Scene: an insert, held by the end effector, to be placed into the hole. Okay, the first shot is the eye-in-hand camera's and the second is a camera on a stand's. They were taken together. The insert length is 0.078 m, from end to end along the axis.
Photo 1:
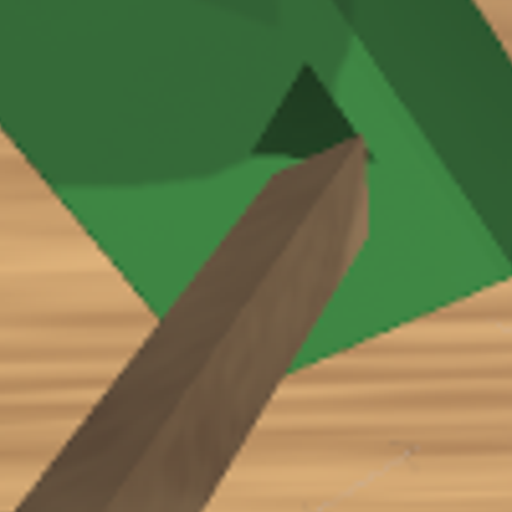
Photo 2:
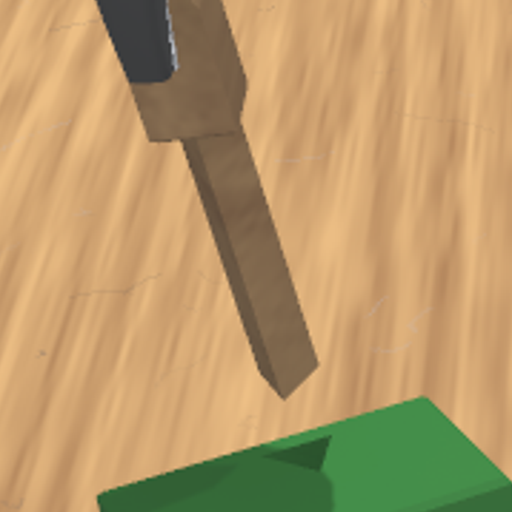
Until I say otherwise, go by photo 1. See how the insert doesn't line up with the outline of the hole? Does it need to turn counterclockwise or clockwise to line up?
counterclockwise

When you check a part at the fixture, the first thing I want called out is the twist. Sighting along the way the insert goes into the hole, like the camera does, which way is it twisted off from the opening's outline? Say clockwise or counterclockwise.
clockwise

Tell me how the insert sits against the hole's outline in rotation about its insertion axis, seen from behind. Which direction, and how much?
Clockwise, 28.6 degrees

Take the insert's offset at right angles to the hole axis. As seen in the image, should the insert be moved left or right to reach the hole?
Left

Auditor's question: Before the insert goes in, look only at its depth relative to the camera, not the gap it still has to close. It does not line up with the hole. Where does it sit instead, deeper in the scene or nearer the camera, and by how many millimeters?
Nearer the camera, 3 mm

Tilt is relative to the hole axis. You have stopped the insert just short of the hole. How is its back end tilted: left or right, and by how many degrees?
Left, 10.0°
